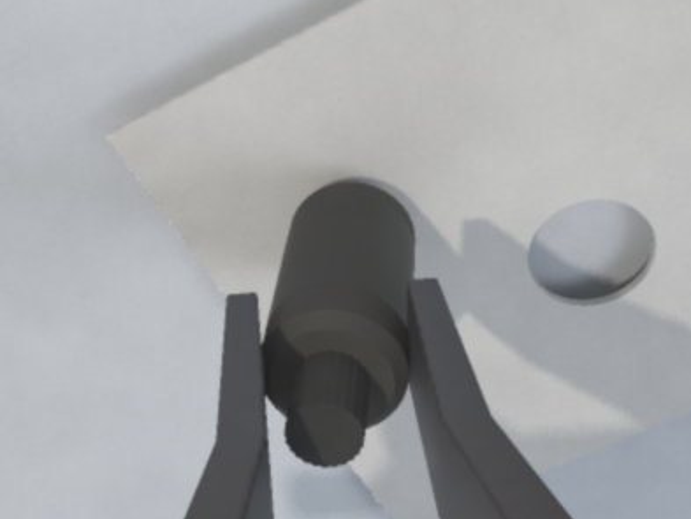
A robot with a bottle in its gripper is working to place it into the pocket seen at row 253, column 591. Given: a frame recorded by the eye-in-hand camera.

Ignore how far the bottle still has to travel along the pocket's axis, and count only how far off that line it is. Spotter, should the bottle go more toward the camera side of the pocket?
No
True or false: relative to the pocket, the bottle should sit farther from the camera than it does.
True
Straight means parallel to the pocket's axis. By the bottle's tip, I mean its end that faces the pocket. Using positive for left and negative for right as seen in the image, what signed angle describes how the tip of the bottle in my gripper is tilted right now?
-5°
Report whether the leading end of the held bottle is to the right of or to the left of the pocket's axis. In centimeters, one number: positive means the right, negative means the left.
-4.05
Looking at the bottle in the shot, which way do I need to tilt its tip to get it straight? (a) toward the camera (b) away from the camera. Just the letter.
a
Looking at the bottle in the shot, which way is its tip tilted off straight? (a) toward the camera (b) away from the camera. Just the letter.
b
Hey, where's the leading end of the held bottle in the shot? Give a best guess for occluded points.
(353, 232)
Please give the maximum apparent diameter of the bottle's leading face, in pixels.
102
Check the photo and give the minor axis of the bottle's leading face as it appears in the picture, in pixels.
88
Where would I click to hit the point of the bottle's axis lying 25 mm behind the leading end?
(341, 311)
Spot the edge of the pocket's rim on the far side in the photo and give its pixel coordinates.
(600, 304)
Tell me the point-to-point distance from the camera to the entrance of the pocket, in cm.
22.4 cm
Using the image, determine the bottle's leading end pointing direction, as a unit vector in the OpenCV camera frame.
[0.09, -0.44, 0.89]
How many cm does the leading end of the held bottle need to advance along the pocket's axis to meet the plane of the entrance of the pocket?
0.27 cm
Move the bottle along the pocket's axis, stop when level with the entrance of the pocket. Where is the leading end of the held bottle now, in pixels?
(352, 223)
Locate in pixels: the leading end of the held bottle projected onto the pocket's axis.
(595, 262)
